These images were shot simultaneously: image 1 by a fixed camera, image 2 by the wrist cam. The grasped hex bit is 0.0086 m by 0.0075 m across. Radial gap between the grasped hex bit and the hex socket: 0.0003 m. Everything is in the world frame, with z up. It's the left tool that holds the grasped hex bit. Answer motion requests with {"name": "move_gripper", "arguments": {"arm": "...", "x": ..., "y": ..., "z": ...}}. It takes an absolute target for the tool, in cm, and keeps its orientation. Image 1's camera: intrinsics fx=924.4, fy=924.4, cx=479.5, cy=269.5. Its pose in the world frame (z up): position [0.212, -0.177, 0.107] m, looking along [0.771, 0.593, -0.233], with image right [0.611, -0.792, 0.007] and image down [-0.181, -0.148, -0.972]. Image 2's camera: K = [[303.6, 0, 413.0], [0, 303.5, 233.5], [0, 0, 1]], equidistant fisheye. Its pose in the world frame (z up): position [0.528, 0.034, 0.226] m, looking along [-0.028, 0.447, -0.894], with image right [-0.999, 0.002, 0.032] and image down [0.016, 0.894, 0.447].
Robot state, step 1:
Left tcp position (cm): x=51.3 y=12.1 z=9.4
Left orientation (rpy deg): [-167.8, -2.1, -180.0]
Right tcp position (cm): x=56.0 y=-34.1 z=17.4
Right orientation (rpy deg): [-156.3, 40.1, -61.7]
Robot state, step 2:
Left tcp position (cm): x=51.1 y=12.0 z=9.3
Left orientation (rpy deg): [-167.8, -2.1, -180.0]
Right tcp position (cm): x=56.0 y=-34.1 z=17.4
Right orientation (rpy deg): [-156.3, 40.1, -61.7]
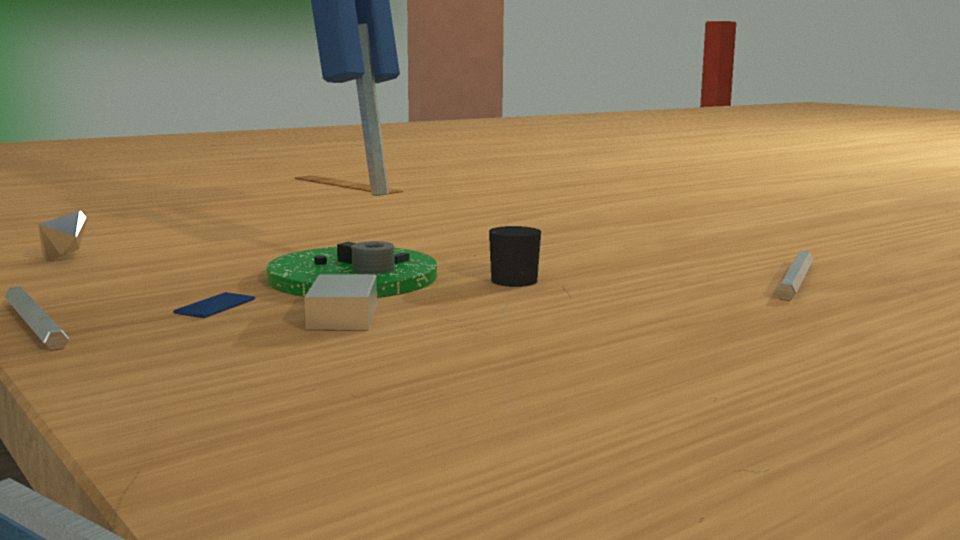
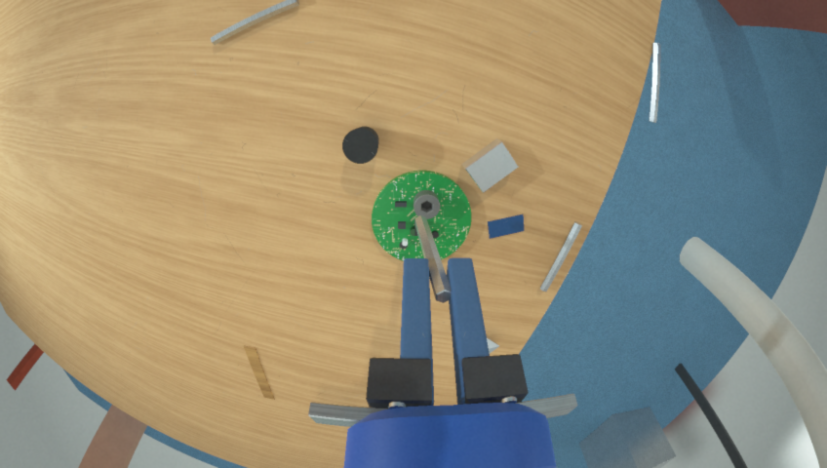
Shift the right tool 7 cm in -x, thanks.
{"name": "move_gripper", "arguments": {"arm": "right", "x": 49.0, "y": -34.1, "z": 17.4}}
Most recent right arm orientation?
[-156.3, 40.1, -61.7]
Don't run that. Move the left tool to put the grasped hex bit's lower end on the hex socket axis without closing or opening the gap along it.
{"name": "move_gripper", "arguments": {"arm": "left", "x": 50.5, "y": 12.0, "z": 9.3}}
